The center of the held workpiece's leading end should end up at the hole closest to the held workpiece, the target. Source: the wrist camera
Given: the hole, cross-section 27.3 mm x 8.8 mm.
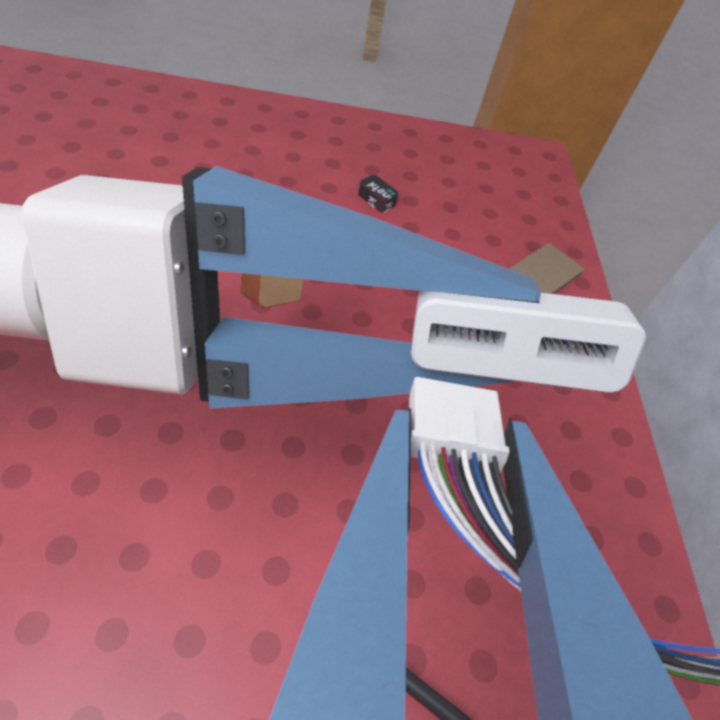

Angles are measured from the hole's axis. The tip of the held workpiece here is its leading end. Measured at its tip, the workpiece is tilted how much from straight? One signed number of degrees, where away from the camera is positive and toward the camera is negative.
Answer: -10°
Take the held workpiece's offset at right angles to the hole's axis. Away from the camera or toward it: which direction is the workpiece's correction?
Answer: Toward the camera.
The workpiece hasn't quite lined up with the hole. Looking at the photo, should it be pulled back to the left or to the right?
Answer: It should be pulled back to the right.
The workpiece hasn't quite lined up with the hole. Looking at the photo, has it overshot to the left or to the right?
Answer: It has overshot to the left.
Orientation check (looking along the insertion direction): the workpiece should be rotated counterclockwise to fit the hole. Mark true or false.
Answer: True
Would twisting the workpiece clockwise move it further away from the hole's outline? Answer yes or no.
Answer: Yes
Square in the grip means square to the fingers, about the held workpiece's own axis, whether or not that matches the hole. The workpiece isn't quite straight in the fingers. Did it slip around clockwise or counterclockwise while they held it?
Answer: It slipped around clockwise, 6 degrees.
